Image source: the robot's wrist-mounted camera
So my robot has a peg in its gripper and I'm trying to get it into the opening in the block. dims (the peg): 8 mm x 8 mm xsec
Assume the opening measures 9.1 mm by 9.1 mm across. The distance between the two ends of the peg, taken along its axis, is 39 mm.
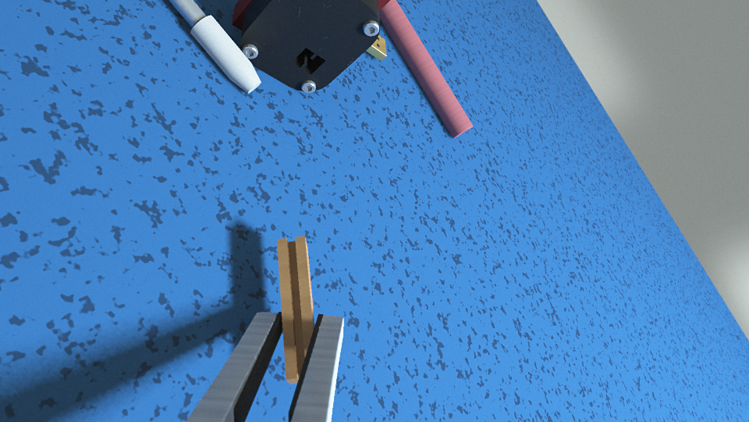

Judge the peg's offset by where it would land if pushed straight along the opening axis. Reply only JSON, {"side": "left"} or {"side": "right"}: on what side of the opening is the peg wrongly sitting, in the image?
{"side": "left"}

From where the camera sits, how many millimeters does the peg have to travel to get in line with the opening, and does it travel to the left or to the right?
3 mm, to the right

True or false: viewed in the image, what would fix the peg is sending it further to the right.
True

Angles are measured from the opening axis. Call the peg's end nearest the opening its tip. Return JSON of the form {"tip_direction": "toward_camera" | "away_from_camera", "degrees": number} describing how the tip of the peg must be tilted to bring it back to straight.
{"tip_direction": "away_from_camera", "degrees": 5}

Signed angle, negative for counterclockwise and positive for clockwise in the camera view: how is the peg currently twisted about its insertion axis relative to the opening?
-42°

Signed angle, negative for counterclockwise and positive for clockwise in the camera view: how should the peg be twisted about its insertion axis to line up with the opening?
42°

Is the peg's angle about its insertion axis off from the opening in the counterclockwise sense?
Yes.

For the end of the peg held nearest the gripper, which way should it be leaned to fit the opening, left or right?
left
